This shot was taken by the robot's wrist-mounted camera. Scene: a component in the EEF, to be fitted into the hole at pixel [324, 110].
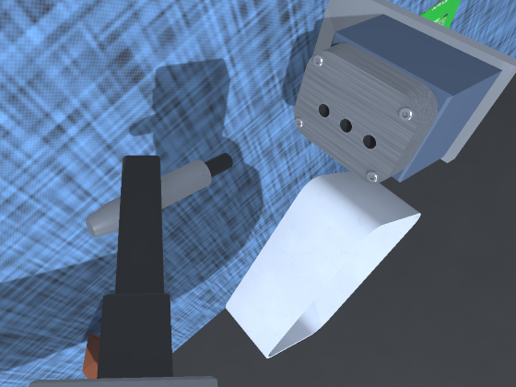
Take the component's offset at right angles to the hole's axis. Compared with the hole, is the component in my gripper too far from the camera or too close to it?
It's too close to the camera.
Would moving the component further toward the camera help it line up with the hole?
No
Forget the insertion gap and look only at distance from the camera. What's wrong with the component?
Too close to the camera.
